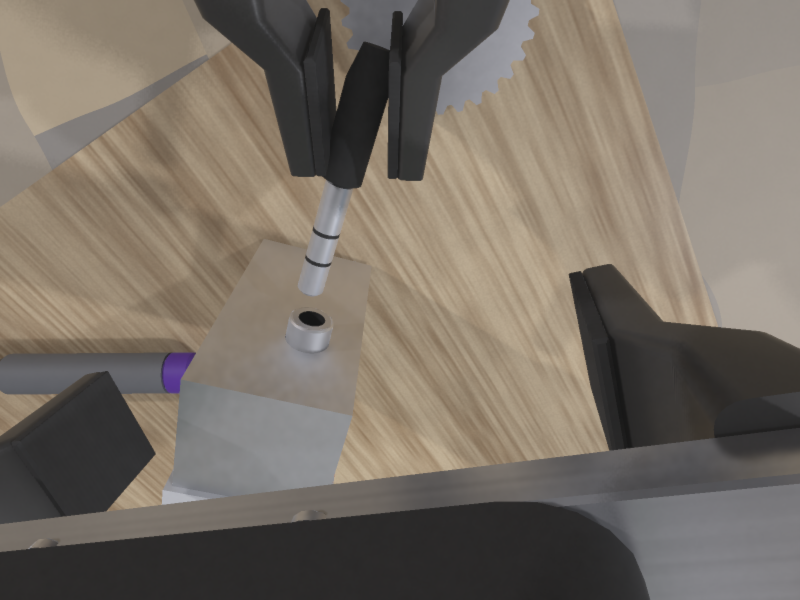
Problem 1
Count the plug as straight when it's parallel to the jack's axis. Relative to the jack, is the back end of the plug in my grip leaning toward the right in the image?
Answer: Yes
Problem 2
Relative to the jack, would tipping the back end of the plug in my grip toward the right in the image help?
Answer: No
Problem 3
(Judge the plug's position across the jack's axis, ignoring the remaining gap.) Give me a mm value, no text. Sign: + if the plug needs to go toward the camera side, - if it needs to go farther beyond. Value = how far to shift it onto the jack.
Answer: 5.0
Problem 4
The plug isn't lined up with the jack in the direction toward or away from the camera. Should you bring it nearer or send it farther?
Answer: Nearer
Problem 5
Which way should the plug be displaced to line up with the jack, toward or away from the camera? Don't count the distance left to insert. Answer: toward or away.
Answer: toward
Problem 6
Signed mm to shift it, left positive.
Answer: -2.1 mm
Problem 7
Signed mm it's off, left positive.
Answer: 2.1 mm
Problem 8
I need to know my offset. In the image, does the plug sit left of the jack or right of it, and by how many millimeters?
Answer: Left of it, 2.1 mm
